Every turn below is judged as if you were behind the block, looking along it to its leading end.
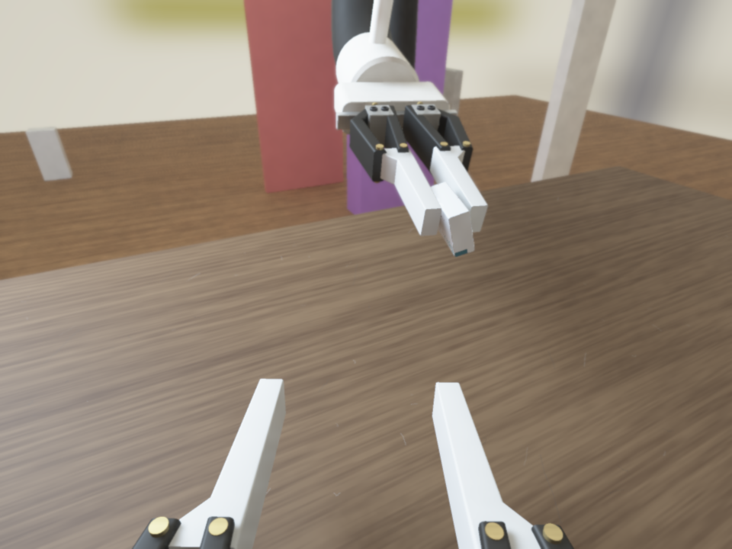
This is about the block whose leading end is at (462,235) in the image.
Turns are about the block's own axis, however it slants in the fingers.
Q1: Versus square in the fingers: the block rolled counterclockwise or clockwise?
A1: clockwise

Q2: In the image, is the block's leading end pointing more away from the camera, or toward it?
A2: toward

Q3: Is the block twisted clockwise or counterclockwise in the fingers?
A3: clockwise
